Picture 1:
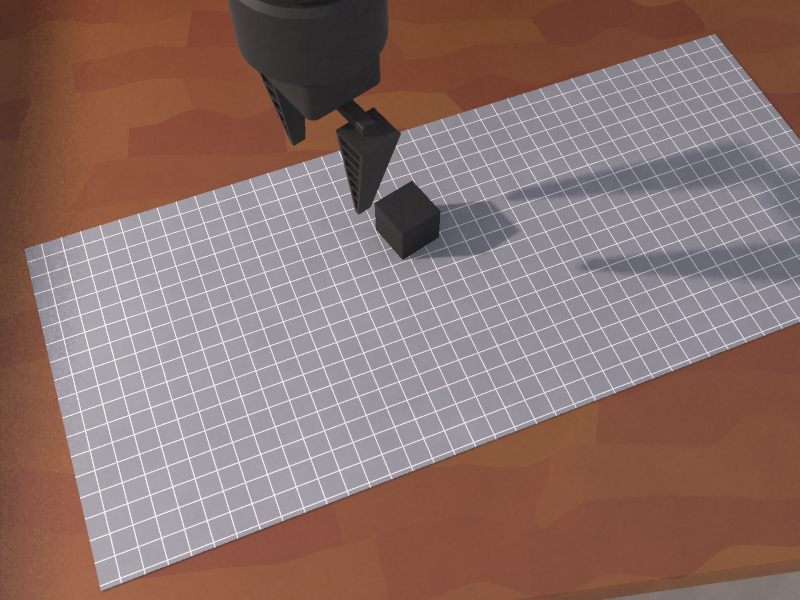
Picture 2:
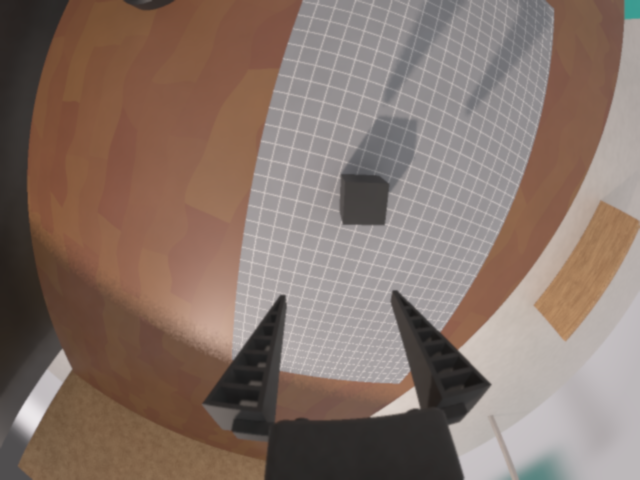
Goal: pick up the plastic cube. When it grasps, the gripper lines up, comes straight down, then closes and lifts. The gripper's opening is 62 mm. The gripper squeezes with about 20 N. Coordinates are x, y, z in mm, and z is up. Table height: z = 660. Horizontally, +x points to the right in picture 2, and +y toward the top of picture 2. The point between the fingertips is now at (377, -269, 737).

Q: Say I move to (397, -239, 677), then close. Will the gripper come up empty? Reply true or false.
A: false

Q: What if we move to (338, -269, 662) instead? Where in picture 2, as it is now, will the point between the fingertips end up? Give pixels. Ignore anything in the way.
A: (286, 243)

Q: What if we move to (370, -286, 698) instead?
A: (325, 283)

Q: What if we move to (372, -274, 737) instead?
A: (332, 305)

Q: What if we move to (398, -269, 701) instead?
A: (365, 266)

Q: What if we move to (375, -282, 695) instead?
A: (332, 277)

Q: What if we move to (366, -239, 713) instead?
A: (320, 235)

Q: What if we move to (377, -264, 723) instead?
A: (338, 278)

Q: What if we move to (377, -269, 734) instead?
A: (339, 296)
